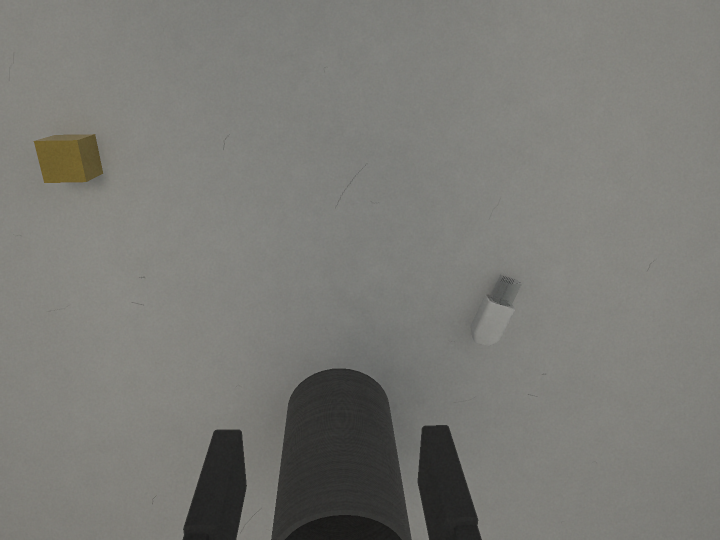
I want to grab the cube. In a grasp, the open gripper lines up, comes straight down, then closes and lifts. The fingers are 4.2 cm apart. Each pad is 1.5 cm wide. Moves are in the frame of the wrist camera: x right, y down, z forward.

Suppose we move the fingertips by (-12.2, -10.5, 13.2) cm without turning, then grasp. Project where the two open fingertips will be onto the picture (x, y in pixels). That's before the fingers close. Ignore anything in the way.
(58, 148) and (144, 149)

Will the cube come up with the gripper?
No.
